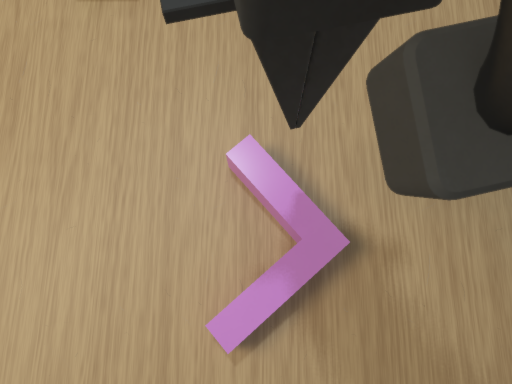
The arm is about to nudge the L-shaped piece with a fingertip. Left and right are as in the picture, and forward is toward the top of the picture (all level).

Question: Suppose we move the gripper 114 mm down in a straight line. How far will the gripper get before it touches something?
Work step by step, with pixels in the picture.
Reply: Path of the gripper's tip: (292, 120) to (281, 175)
Height above the table: 120 mm to 5 mm
After 86 mm, a finger hits the L-shaped piece at (281, 168).
Answer: About 86 mm
